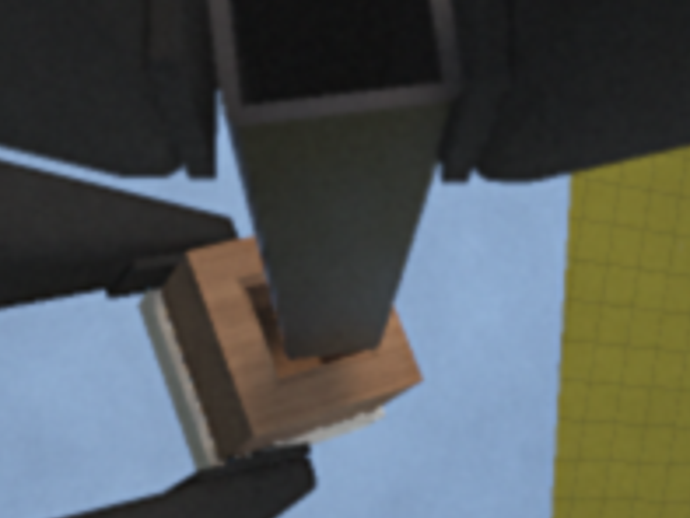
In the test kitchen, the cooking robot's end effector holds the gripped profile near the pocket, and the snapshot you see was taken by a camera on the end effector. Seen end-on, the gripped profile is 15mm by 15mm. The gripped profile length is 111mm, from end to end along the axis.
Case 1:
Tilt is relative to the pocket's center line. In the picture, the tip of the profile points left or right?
right
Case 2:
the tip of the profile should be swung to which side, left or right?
left
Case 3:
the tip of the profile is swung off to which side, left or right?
right
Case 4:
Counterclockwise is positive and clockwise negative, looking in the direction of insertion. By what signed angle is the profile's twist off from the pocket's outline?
-13°
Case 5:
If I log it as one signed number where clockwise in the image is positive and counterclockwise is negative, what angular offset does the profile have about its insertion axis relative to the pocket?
13°
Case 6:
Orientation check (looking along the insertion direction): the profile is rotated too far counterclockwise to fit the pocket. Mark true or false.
False
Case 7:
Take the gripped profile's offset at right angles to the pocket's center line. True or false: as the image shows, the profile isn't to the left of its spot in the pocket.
False
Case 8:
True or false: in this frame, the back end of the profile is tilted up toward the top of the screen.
False
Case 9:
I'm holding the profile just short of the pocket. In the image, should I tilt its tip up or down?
Down
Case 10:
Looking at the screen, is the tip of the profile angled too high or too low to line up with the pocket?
Too high
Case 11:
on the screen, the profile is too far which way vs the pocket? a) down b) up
a
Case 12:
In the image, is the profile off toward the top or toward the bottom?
Bottom
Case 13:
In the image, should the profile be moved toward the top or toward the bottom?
Top
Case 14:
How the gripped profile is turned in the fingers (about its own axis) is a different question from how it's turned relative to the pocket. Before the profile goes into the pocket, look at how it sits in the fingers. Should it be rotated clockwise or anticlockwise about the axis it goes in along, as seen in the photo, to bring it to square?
It should be rotated clockwise.
